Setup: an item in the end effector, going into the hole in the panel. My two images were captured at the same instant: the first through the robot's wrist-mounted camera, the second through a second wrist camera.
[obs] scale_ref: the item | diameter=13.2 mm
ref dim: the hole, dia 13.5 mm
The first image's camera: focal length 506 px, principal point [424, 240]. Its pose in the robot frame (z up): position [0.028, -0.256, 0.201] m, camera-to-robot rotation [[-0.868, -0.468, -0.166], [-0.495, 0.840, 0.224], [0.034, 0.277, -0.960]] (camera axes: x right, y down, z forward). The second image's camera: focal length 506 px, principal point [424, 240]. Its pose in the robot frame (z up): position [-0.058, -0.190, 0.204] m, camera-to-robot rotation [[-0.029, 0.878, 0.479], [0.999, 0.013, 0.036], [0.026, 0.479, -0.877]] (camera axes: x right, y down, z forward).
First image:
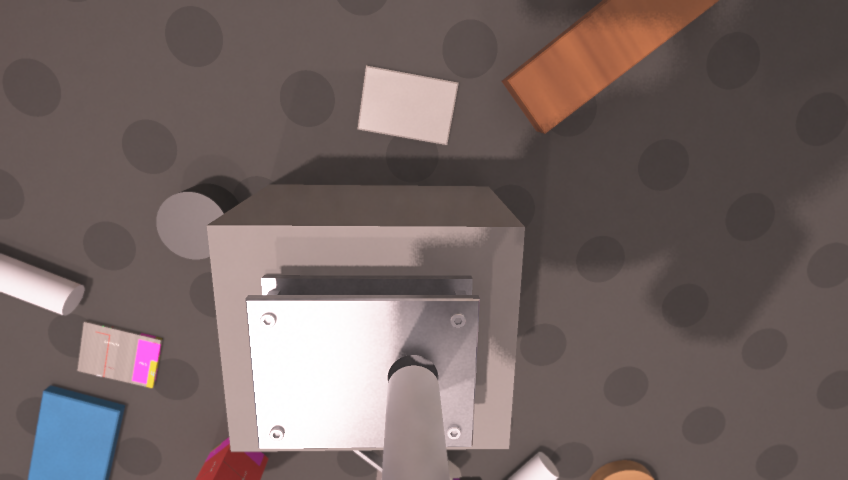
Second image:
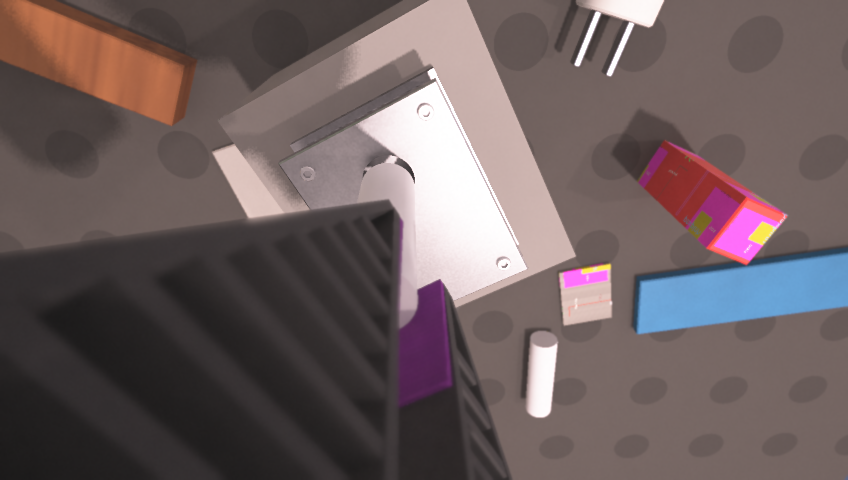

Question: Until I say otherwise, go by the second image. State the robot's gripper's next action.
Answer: It's lined up and straight, so slide it straight in.
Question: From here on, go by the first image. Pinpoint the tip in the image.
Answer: [413, 388]
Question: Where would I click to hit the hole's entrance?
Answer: [413, 377]
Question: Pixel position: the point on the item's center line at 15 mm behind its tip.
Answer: [414, 425]
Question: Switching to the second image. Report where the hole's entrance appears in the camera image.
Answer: [388, 180]
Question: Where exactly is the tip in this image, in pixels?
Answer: [387, 188]
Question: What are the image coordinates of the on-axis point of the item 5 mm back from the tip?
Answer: [387, 196]
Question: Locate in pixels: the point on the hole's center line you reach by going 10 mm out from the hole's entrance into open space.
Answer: [387, 196]
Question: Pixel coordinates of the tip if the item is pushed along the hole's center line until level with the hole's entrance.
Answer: [388, 180]
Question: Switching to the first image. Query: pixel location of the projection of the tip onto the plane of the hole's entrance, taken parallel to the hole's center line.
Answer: [413, 377]
